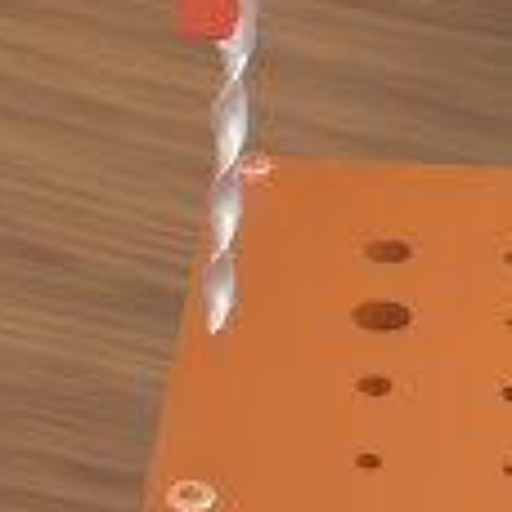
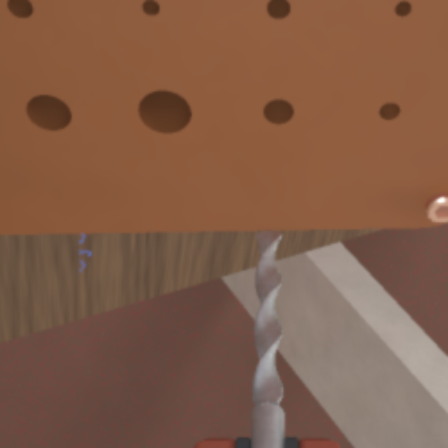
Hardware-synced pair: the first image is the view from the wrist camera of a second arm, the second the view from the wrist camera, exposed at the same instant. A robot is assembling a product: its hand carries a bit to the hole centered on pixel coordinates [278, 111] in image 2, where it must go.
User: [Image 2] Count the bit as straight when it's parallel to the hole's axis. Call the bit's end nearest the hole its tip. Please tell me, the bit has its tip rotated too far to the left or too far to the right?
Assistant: Too far to the right.
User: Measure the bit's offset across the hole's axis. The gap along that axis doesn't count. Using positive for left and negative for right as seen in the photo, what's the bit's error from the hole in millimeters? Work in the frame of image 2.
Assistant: +2 mm
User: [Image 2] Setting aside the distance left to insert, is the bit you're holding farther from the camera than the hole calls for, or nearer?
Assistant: Farther
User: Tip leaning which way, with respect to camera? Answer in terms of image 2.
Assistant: Away from the camera.
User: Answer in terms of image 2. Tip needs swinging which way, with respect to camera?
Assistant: Toward the camera.
